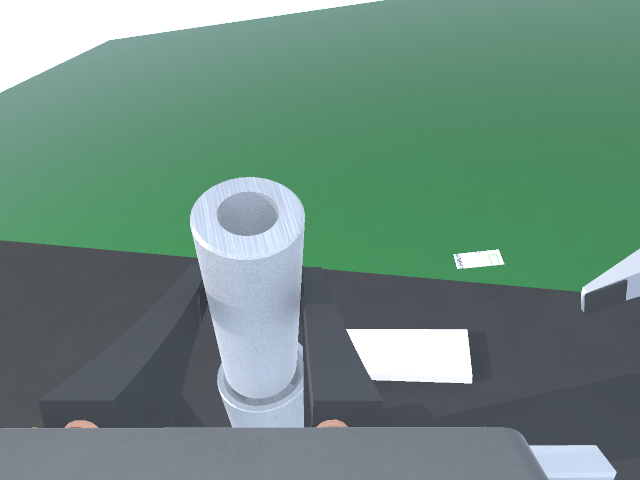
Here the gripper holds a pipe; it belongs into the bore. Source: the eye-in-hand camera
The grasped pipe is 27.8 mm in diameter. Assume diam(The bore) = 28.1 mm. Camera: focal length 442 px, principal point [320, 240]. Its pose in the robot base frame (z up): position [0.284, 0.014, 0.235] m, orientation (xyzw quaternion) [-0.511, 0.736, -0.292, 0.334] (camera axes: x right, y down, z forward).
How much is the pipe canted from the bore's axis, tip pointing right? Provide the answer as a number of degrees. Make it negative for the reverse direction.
-4
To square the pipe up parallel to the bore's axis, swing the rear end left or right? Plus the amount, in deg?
left, 4°
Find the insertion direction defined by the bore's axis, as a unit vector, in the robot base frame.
[0.00, 0.12, -0.99]
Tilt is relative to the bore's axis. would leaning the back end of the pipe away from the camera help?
yes
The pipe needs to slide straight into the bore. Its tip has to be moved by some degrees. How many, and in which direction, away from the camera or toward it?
15 degrees, toward the camera.
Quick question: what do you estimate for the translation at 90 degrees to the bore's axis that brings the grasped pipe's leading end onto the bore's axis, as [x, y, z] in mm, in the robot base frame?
[0.8, -0.7, -0.1]
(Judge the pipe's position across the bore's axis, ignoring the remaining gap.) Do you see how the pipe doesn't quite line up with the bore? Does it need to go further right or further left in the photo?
It needs to go further right.
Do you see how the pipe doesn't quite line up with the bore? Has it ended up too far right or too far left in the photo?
It's ended up too far left.
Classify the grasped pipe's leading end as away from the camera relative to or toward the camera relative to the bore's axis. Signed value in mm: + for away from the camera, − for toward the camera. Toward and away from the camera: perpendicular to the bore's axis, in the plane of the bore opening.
-0.7
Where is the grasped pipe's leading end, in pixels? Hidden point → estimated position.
[260, 362]
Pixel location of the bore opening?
[264, 369]
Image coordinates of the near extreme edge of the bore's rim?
[271, 398]
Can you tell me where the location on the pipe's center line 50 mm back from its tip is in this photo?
[254, 289]
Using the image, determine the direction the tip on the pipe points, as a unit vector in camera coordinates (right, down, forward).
[-0.07, 0.65, 0.76]
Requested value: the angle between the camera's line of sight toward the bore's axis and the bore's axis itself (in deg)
39°
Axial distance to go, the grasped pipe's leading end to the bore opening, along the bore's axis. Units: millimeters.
5.3 mm
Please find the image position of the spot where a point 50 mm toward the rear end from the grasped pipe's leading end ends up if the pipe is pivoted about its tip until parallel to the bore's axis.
[235, 262]
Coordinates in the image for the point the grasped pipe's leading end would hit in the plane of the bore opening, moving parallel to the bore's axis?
[262, 371]
